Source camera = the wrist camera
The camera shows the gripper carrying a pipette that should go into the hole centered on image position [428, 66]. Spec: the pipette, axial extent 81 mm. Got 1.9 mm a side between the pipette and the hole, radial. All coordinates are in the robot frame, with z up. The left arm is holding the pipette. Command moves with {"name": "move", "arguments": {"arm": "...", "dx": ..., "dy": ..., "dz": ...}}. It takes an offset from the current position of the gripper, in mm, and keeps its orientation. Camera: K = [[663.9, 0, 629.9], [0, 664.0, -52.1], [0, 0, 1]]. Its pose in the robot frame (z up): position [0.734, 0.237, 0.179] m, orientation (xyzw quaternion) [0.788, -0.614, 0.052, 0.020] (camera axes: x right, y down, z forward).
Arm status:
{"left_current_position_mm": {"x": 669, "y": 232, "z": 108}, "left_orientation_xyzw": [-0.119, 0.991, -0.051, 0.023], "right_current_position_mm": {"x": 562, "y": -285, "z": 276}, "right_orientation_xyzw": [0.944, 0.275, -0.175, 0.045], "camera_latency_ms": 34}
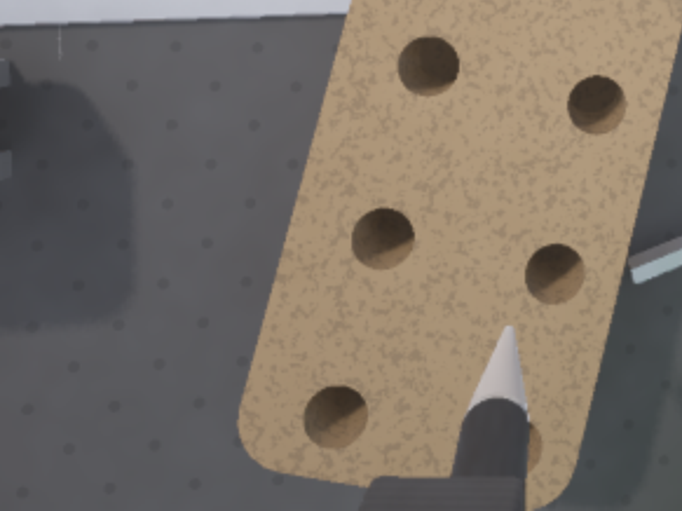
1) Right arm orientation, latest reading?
[0.944, 0.275, -0.175, 0.045]

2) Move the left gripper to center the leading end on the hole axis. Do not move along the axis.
{"name": "move", "arguments": {"arm": "left", "dx": 36, "dy": 29, "dz": 0}}
